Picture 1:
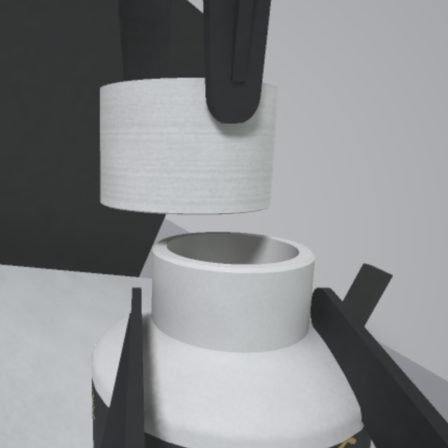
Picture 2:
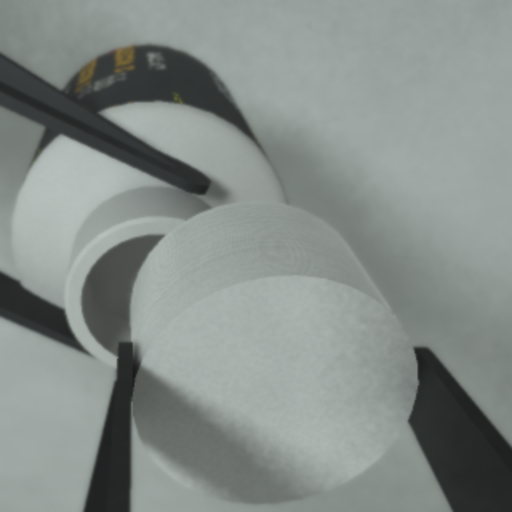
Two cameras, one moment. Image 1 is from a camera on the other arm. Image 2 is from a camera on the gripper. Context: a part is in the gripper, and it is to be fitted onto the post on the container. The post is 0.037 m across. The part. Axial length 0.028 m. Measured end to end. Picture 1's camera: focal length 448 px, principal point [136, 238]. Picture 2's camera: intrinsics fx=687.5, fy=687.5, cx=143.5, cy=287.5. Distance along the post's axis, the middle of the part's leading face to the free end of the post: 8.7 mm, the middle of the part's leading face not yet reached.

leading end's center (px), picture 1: [184, 202]
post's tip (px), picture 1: [230, 247]
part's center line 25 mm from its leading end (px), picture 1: [187, 102]
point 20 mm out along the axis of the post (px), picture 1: [235, 160]
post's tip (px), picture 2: [156, 303]
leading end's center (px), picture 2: [246, 308]
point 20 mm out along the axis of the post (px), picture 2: [159, 359]
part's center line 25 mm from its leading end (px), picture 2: [271, 390]
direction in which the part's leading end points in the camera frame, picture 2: [-0.03, -0.48, 0.88]
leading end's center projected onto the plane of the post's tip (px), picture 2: [239, 287]
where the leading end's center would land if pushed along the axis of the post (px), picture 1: [183, 234]
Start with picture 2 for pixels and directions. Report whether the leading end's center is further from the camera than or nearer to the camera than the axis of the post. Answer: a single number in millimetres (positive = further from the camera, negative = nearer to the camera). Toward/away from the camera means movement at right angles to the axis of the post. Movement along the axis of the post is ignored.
-0.3
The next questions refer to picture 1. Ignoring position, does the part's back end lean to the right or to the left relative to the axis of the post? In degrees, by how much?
right, 0.4°
